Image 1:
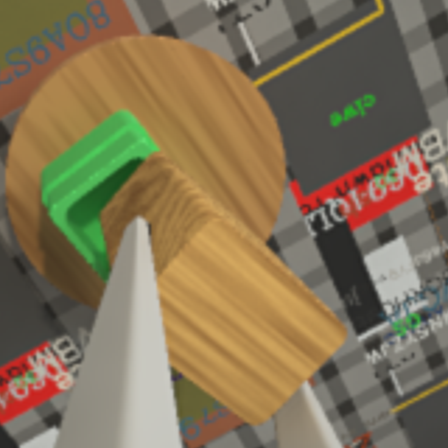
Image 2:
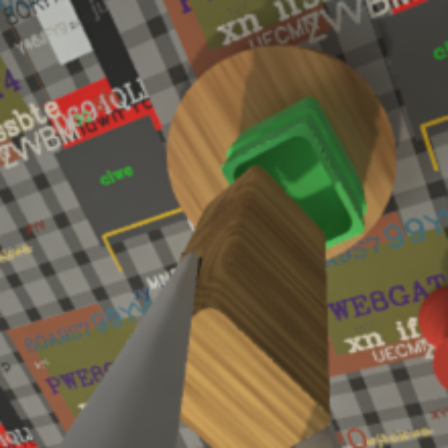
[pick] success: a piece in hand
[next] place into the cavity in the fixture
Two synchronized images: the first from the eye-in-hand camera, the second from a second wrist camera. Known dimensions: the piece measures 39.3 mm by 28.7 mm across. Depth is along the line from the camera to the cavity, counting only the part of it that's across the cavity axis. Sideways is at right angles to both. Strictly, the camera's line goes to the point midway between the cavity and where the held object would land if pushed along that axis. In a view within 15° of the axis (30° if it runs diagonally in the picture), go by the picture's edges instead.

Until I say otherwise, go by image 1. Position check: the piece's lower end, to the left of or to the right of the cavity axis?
right
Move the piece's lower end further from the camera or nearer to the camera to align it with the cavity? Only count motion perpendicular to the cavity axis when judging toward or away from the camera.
further
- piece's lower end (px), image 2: [264, 223]
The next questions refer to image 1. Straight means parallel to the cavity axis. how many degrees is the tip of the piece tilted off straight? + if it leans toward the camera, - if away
-4.0°
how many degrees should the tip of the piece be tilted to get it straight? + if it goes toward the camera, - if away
+4.0°
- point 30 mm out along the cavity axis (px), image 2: [285, 230]
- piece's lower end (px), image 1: [173, 223]
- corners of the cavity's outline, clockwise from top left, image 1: [58, 214], [141, 150], [216, 252], [138, 309]
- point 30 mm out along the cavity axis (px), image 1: [155, 266]
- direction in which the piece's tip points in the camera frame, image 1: [-0.11, -0.35, 0.93]
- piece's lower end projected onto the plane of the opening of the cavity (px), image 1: [166, 212]
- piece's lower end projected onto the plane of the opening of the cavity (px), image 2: [268, 211]
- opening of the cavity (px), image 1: [140, 233]
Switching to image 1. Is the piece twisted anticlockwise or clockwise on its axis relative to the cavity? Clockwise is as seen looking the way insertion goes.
anticlockwise
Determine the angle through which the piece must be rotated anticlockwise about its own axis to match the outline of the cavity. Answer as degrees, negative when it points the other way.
-12.5
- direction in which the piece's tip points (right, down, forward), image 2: [0.13, -0.36, 0.92]
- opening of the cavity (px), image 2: [292, 199]
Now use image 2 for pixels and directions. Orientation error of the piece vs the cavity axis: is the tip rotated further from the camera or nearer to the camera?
nearer
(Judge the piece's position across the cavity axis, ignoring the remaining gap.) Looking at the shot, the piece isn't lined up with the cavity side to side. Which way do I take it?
Right
